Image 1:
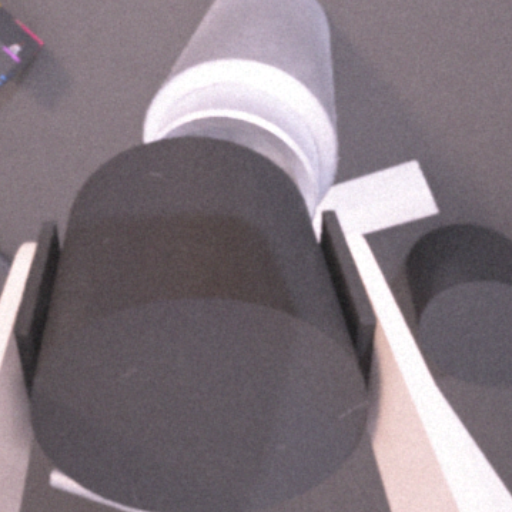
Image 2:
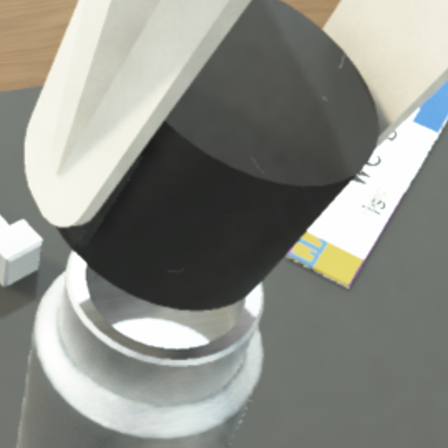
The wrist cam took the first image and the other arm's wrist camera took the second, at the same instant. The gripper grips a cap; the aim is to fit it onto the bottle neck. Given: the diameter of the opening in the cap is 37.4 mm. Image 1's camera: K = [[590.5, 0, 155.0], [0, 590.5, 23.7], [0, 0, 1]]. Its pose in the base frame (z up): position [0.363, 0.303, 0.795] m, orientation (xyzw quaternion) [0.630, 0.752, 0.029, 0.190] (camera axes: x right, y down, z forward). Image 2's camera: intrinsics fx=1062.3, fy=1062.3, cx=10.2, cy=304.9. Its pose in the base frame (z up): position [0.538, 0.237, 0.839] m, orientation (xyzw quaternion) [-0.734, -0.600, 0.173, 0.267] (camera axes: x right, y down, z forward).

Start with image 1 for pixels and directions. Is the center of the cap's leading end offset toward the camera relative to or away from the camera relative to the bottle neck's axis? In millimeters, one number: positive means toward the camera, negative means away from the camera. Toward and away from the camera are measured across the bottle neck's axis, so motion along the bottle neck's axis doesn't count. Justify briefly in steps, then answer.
Image 1: leading end at (188, 236), bottle neck at (225, 193)
Image 2: leading end at (158, 206), bottle neck at (165, 280)
Let g be the gap along the axis, d the offset away from image 1's camera, and s the offset to the right in image 1
s ≈ -4.4 mm
In image 1 it looks 8.7 mm out along the axis: 0.55 g + 0.83 d + 0.03 s = 8.7
In image 2 it looks 11.5 mm out along the axis: 0.64 g - 0.69 d + 0.34 s = 11.5
Solving: g = 18.5 mm, d = -1.6 mm
Final answer: 1.6

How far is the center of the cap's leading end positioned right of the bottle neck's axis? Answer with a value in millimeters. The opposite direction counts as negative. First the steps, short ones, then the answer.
Leading end at (188, 236), bottle neck at (225, 193)
Gap along the axis ≈ 18.4 mm
Pushed straight on, it lands at (206, 180)
Its miss has a component of 22.0 px left
Scale that way ≈ 5.06 px/mm
Offset = 22.0 / 5.06 = 4.3 mm
Final answer: -4.3

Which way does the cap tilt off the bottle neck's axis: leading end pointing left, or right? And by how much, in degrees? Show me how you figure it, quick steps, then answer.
Leading end at (188, 236)
30 mm back along its center line: (197, 411)
If it were straight, that would be at (141, 384)
The difference has a component of 61.8 px right
At about 8.17 px/mm, that's 61.8 / 8.17 = 7.6 mm
Its rear end leans asin(7.6 / 30) = 15° that way, so its leading end points left
Final answer: 15 degrees left

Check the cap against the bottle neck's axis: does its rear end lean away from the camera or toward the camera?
away
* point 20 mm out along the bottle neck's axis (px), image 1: (209, 258)
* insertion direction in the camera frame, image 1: [0.25, -0.28, 0.93]
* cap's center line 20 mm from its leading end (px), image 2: (215, 124)
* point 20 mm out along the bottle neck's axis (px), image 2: (187, 205)
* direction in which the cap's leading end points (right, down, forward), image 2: [-0.32, 0.55, 0.77]
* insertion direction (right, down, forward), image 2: [-0.07, 0.60, 0.80]
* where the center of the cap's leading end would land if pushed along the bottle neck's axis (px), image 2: (140, 275)
